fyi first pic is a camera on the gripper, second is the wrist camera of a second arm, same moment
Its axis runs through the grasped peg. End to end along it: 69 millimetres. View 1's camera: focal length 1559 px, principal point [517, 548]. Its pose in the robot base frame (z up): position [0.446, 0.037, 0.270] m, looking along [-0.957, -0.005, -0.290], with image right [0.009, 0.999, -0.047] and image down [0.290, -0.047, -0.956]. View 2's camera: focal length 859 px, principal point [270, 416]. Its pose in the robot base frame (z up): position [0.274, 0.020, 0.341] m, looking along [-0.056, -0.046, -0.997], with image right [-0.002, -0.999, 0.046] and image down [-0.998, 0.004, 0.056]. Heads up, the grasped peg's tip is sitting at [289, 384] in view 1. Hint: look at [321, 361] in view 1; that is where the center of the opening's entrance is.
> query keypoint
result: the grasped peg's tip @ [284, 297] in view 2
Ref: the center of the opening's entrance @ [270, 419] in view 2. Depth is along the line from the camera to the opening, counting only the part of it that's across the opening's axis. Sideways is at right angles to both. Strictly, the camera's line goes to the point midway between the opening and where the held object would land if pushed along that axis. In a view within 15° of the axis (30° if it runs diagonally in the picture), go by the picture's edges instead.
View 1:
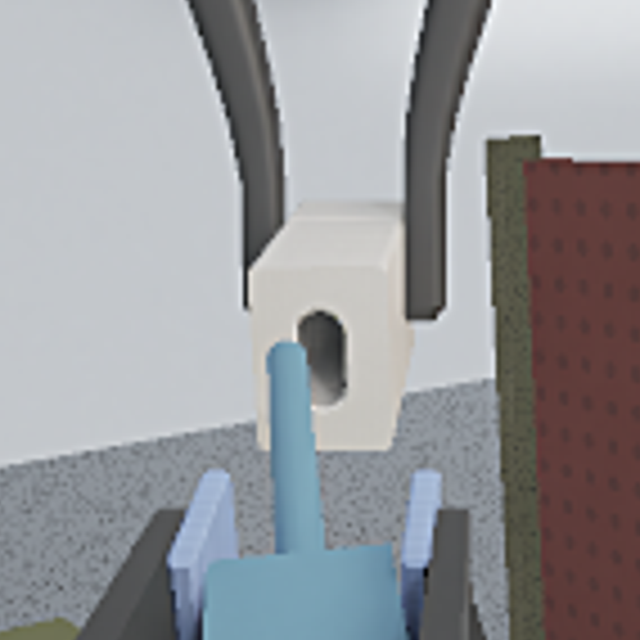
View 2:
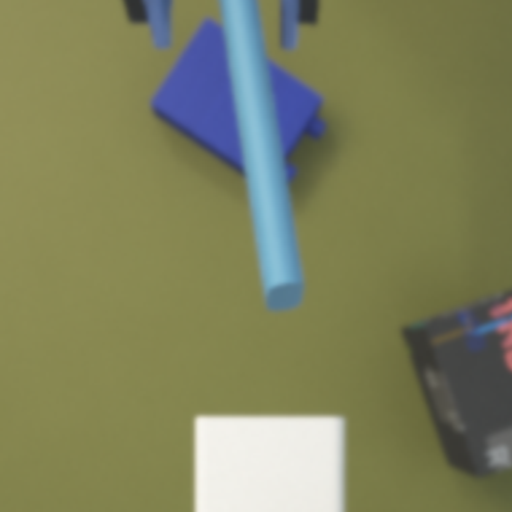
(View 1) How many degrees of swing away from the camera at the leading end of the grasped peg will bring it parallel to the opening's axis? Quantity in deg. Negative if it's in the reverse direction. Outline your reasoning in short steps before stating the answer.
Leading end at [289, 384]
30 mm back along its center line: [299, 519]
If it were straight, that would be at [245, 476]
The difference has a component of 20.4 px farther from the camera
At about 10.44 px/mm, that's 20.4 / 10.44 = 2.0 mm
Its tail end leans asin(2.0 / 30) = 4° that way, so its leading end points closer to the camera
So: 4
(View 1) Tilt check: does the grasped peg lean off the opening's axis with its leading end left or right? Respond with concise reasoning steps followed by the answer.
Leading end at [289, 384]
30 mm back along its center line: [299, 519]
If it were straight, that would be at [245, 476]
The difference has a component of 66.9 px right
At about 11.35 px/mm, that's 66.9 / 11.35 = 5.9 mm
Its tail end leans asin(5.9 / 30) = 11° that way, so its leading end points left
So: Left
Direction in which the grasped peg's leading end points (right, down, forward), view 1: [-0.15, -0.49, 0.86]
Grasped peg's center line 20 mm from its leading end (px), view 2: [260, 141]
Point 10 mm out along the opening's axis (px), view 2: [270, 335]
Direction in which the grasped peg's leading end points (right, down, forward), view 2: [0.15, 0.97, -0.17]
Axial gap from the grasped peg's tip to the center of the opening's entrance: 14.4 mm
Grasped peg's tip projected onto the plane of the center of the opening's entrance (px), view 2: [284, 419]
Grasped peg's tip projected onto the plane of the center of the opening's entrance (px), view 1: [305, 350]
